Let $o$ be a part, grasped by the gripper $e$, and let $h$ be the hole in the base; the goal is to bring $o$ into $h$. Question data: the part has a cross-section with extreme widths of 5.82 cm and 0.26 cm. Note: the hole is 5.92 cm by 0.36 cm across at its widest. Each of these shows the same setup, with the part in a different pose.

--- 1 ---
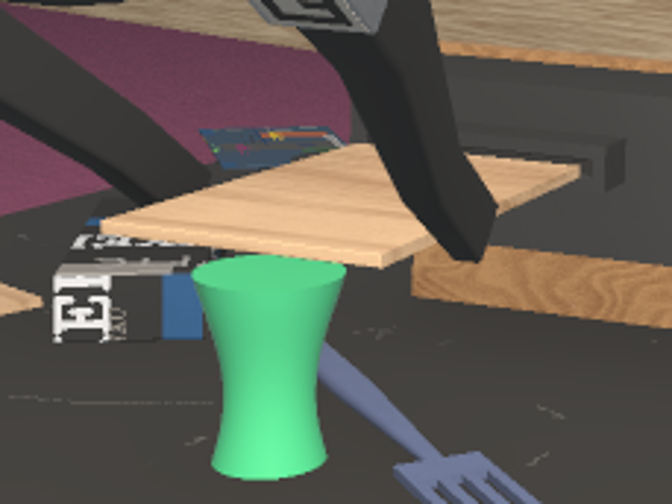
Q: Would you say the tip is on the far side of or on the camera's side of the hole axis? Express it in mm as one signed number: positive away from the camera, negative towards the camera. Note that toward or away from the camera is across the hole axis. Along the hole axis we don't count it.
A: 0.0
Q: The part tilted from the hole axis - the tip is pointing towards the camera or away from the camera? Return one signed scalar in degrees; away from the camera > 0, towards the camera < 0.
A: 0.0
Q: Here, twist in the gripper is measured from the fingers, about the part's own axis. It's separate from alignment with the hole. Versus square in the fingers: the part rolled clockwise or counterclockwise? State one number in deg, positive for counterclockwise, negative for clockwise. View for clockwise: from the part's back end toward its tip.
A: 0.0
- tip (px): x=467, y=159
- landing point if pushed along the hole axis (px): x=475, y=156

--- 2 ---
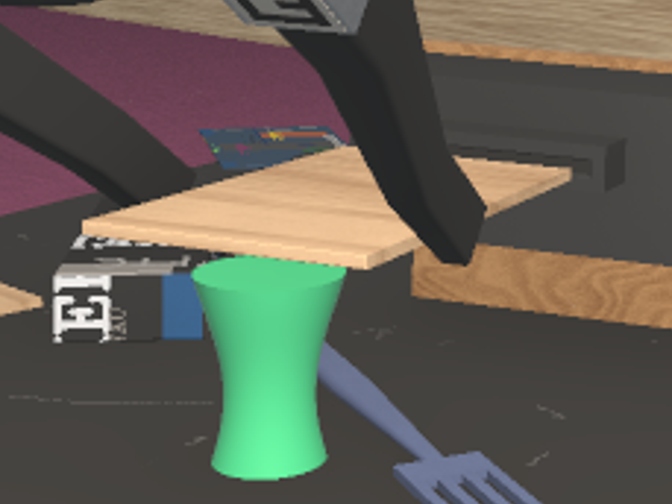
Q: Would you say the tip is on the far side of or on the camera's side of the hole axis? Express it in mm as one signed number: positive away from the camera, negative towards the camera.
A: 0.0
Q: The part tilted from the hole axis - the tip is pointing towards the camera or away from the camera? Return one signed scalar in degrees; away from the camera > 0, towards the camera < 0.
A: +0.3
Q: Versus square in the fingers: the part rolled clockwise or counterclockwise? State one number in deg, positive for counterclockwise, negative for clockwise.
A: 0.0
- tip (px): x=456, y=162
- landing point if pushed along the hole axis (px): x=475, y=155

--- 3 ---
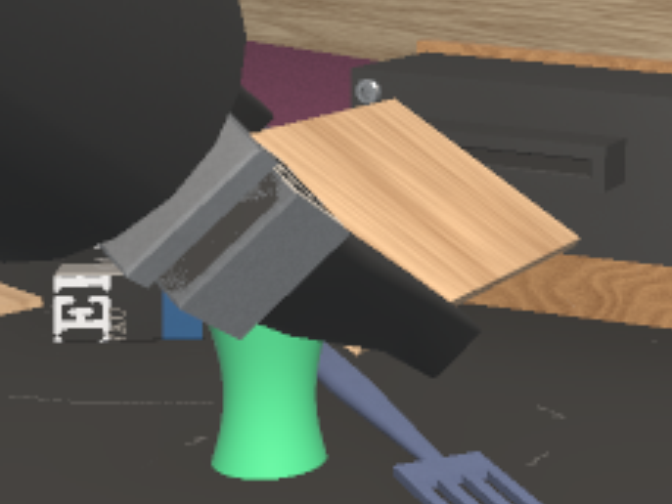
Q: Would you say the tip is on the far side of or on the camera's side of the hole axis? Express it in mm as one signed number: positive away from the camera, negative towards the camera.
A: -1.5
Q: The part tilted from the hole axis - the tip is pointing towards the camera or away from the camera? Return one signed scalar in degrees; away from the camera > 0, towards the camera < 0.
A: -2.5
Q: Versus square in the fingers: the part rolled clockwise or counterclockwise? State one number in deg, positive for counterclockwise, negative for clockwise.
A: +1.0
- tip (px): x=484, y=171
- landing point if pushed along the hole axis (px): x=486, y=170

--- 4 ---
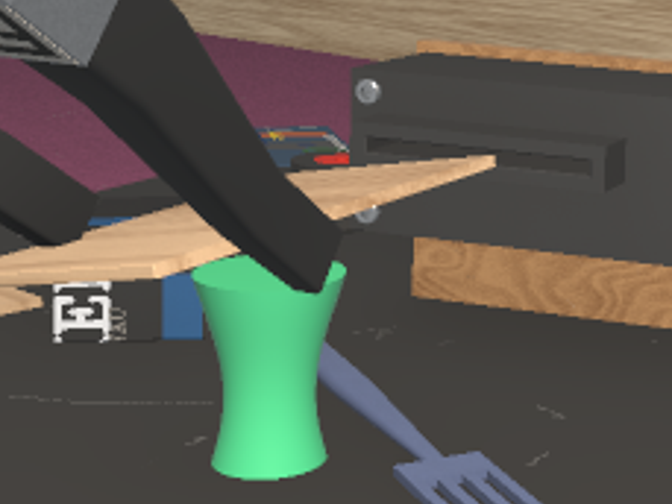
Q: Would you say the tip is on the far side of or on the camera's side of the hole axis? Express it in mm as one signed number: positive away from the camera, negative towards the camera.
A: +6.3
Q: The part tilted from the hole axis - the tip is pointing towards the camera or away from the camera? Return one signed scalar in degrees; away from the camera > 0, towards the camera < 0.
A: -11.6
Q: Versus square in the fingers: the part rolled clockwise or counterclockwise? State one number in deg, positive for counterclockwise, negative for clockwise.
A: +12.0
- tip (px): x=392, y=169
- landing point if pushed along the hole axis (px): x=448, y=150
